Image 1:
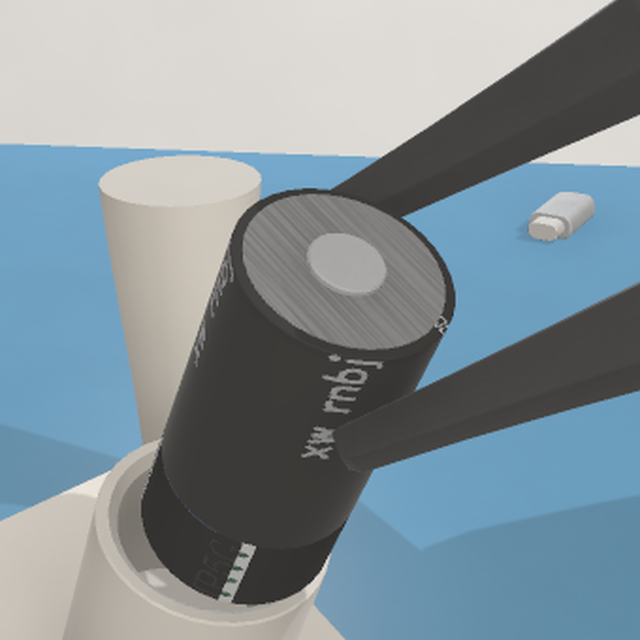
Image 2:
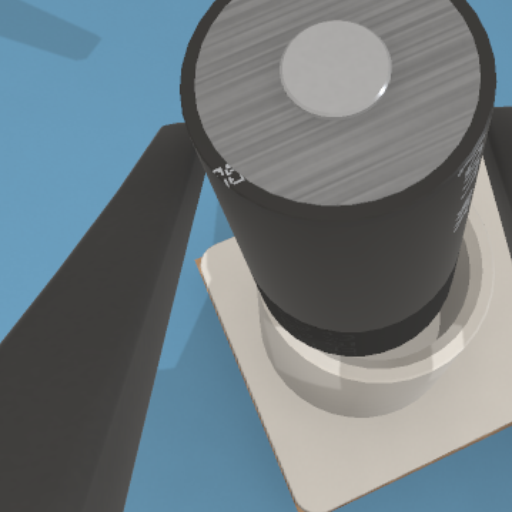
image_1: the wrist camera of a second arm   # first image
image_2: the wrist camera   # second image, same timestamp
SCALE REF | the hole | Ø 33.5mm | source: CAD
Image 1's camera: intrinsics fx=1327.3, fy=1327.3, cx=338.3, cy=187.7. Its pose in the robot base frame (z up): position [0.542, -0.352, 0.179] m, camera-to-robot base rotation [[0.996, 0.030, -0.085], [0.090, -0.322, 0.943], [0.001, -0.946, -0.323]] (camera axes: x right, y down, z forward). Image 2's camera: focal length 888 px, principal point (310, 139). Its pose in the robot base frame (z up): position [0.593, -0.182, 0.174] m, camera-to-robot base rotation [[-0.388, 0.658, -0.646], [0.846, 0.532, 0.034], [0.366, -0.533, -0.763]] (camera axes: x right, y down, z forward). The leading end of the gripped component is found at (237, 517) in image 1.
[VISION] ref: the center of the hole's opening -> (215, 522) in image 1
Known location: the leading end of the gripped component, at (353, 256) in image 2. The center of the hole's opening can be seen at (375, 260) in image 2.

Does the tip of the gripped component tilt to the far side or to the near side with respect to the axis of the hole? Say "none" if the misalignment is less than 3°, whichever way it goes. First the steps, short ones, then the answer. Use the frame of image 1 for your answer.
Tip at (237, 517)
50 mm back along its center line: (322, 319)
If it were straight, that would be at (313, 294)
The difference has a component of 19.7 px to the near side
At about 4.25 px/mm, that's 19.7 / 4.25 = 4.6 mm
Its tail end leans asin(4.6 / 50) = 5° that way, so its tip points to the far side
=> Far side
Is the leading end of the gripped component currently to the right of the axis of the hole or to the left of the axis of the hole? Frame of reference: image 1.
Right
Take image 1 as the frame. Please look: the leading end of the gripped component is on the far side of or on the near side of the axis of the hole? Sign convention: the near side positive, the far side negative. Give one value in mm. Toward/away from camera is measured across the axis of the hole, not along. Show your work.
Image 1: tip at (237, 517), hole at (215, 522)
Image 2: tip at (353, 256), hole at (375, 260)
Let g be the gap along the axis, d the offset away from image 1's camera, and s the offset to the right in image 1
s ≈ 3.3 mm
In image 1 it looks 1.8 mm out along the axis: 0.67 g + 0.74 d - 0.01 s = 1.8
In image 2 it looks -3.6 mm across the axis (right is positive): 0.98 d - 0.19 s = -3.6
Solving: g = 6.1 mm, d = -3.0 mm
=> 3.0
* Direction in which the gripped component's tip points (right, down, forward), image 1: [-0.29, 0.73, 0.62]
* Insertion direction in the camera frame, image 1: [-0.27, 0.79, 0.55]
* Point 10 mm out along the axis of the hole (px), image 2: (381, 241)
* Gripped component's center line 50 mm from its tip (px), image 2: (340, 120)
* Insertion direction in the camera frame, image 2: [-0.03, 0.43, 0.90]
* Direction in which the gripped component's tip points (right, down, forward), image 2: [0.07, 0.43, 0.90]
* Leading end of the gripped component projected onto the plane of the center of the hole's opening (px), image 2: (351, 267)
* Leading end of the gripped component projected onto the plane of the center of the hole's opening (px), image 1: (229, 541)
